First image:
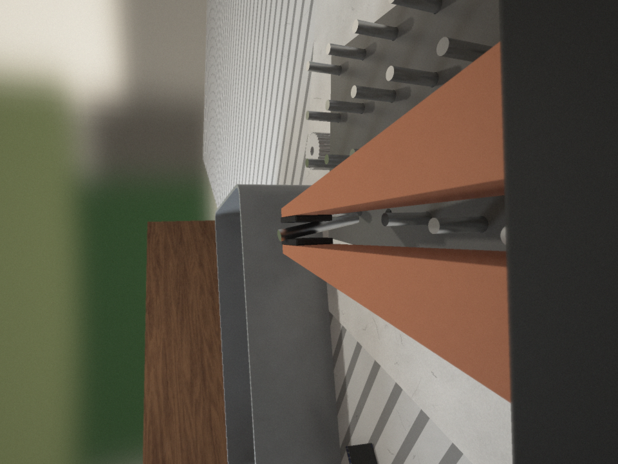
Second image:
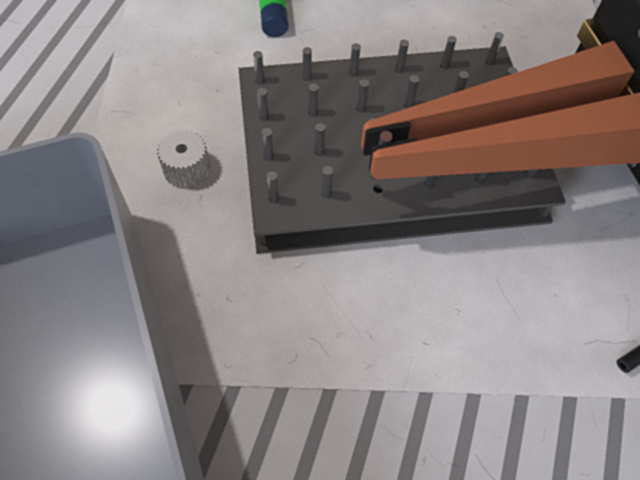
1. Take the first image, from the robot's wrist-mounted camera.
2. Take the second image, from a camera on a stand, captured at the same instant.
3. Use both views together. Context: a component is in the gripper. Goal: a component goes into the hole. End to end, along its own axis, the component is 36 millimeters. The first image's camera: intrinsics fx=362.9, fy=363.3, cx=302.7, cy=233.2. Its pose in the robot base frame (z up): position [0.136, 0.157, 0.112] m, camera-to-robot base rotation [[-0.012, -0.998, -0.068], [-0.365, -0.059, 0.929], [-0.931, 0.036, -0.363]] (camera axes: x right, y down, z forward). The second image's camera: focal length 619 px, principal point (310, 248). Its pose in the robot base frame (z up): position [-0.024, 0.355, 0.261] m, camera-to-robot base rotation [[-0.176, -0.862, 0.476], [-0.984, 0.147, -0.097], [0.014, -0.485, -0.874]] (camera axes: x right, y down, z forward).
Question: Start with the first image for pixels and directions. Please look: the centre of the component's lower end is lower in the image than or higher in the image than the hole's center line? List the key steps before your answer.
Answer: Tip at (356, 217), hole at (388, 214)
Gap along the axis ≈ 13.9 mm
Pushed straight in, it lands at (383, 217)
Its miss has a component of 2.7 px toward the bottom of the picture
Scale that way ≈ 2.27 px/mm
Offset = 2.7 / 2.27 = 1.2 mm
Answer: lower

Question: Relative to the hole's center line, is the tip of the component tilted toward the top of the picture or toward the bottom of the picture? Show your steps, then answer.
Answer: Tip at (356, 217)
30 mm back along its center line: (292, 232)
If it were straight, that would be at (291, 219)
The difference has a component of 13.4 px toward the bottom of the picture
At about 2.48 px/mm, that's 13.4 / 2.48 = 5.4 mm
Its tail end leans asin(5.4 / 30) = 10° that way, so its tip points toward the top of the picture
Answer: up

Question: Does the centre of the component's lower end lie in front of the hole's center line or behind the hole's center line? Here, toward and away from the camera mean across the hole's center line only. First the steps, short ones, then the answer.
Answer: The first image: tip at (356, 217), hole at (388, 214)
The second image: tip at (374, 174), hole at (378, 188)
Let g be the gap along the axis, d the offset away from the first image's camera, and s the offset downward in the first image
s ≈ 1.2 mm
In the first image it looks 13.5 mm out along the axis: 0.82 g + 0.57 d = 13.5
In the second image it looks -2.9 mm across the axis (right is positive): -0.92 d + 0.4 s = -2.9
Solving: g = 13.9 mm, d = 3.7 mm
Answer: behind
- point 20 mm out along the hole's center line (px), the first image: (347, 215)
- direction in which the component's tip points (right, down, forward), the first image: [0.92, -0.22, 0.34]
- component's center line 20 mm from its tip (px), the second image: (380, 154)
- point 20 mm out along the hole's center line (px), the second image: (383, 163)
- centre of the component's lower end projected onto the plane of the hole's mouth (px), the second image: (371, 192)
